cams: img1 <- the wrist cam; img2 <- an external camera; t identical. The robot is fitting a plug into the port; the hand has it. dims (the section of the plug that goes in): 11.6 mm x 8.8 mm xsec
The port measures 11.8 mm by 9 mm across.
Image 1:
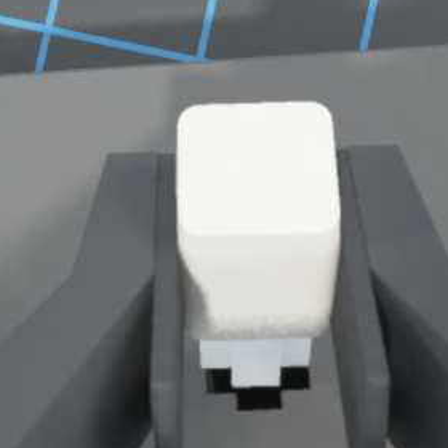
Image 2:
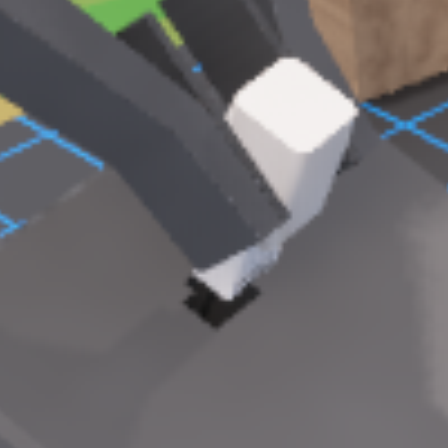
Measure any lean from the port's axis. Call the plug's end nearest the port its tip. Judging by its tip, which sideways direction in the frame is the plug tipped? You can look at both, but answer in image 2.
Right

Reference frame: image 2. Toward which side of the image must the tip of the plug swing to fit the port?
Left

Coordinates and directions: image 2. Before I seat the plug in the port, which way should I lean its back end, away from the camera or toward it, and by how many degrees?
Away from the camera, by 3 degrees.

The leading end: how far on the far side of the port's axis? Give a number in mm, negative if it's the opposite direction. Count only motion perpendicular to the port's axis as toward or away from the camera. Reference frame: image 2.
0.1

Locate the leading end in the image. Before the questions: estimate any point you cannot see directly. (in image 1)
(253, 339)

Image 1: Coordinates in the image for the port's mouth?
(257, 364)

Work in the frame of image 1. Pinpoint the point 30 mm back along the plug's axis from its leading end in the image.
(256, 201)

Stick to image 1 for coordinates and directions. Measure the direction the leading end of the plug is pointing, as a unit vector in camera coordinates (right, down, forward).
[0.04, 0.53, 0.85]

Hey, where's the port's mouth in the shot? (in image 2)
(222, 297)

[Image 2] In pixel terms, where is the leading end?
(234, 268)

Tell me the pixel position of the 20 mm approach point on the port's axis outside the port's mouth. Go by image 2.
(260, 208)

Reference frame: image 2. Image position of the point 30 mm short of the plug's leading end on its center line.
(285, 133)

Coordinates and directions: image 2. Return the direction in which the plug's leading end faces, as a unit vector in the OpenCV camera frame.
[-0.24, 0.51, 0.83]

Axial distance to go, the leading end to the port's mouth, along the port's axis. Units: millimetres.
6.6 mm

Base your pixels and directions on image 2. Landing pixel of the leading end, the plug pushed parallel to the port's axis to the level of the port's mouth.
(222, 297)

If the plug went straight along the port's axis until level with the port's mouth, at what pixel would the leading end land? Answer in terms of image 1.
(256, 364)

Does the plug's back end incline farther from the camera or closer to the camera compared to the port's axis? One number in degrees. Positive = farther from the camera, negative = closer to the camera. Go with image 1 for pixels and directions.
-1
